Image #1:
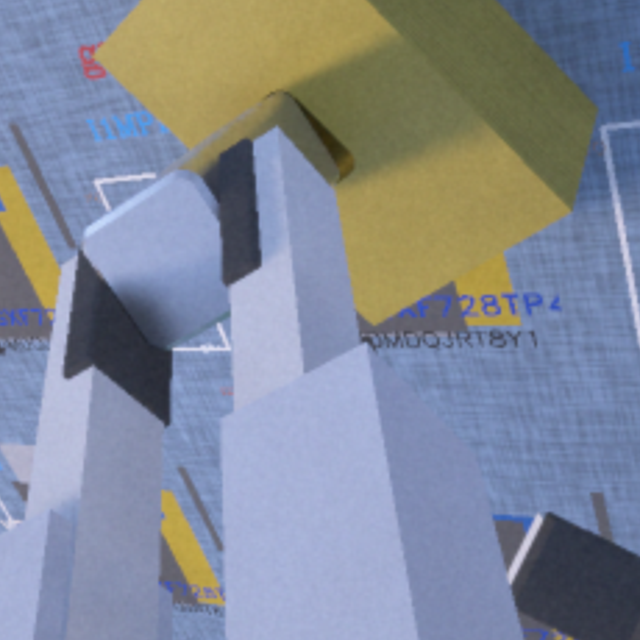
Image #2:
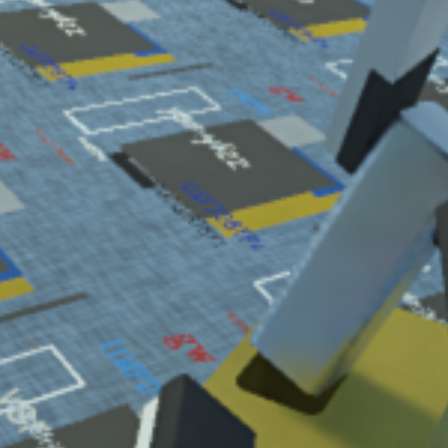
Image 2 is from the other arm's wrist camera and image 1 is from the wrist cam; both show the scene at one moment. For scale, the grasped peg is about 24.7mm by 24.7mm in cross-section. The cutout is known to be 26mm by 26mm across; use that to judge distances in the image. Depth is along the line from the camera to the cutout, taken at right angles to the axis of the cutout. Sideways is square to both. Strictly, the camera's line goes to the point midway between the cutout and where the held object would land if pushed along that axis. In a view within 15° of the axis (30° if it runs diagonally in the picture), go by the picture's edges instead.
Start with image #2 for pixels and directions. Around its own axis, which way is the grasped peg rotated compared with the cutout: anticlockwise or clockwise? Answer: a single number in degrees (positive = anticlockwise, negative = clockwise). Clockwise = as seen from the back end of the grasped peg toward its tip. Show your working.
Across its tip, its midline runs from (268, 330) to (329, 382)
Matched to the cutout, that would run from (265, 332) to (331, 380)
So it's rolled about 9° clockwise
=> -9

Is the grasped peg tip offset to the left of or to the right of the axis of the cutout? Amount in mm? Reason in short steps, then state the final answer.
Tip at (298, 356), cutout at (293, 375)
Gap along the axis ≈ 5.4 mm
Pushed straight in, it lands at (296, 371)
Its miss has a component of 2.7 px to the right
Scale that way ≈ 3.62 px/mm
Offset = 2.7 / 3.62 = 0.7 mm
=> 0.7 mm right

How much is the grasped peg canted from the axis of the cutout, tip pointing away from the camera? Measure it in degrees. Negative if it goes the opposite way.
-2

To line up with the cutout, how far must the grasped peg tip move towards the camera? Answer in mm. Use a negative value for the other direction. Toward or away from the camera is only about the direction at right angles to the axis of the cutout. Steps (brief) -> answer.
Image #2: tip at (298, 356), cutout at (293, 375)
Image #1: tip at (271, 160), cutout at (285, 154)
Let g be the gap along the axis, d the offset away from image #2's camera, and s the offset to the right in image #2
s ≈ 0.7 mm
In image #2 it looks 5.5 mm out along the axis: 0.78 g + 0.63 d = 5.5
In image #1 it looks -2.0 mm across the axis (right is positive): -1.0 d - 0.06 s = -2.0
Solving: g = 5.5 mm, d = 2.0 mm
=> 2.0
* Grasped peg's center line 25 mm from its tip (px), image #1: (245, 187)
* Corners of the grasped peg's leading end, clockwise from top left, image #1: (204, 144), (284, 92), (339, 176), (258, 225)
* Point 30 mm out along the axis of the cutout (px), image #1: (238, 228)
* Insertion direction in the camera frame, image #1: [0.39, -0.59, 0.71]
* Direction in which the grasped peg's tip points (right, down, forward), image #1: [0.28, -0.30, 0.91]
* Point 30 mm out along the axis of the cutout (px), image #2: (306, 286)
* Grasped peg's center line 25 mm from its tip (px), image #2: (344, 290)
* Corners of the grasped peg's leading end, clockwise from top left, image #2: (247, 342), (288, 318), (347, 369), (310, 397)
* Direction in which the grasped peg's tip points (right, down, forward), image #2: [-0.49, 0.69, 0.53]
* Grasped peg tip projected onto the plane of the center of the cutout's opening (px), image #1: (279, 147)
